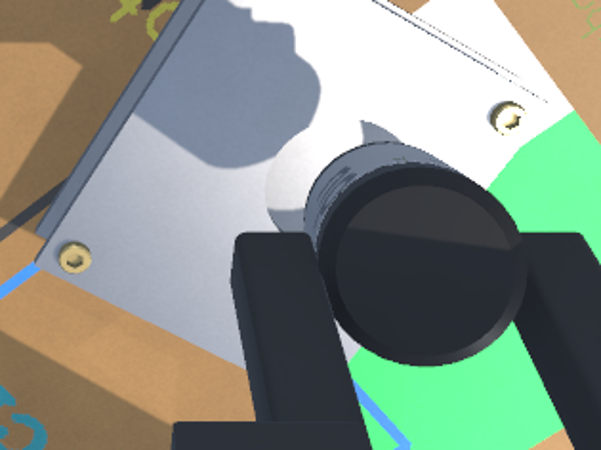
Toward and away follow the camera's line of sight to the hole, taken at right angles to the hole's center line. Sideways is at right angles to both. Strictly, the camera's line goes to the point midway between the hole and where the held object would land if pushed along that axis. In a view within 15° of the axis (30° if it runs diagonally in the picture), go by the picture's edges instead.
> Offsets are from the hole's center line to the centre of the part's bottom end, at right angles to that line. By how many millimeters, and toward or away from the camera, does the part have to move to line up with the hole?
6.3 mm away from the camera.

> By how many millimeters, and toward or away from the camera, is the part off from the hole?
6.3 mm toward the camera.

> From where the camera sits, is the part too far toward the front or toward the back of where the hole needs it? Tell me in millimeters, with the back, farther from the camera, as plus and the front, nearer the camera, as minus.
-6.3 mm

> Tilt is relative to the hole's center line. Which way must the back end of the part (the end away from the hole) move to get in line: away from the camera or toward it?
Away from the camera

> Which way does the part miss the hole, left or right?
right

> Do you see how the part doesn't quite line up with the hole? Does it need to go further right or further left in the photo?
It needs to go further left.
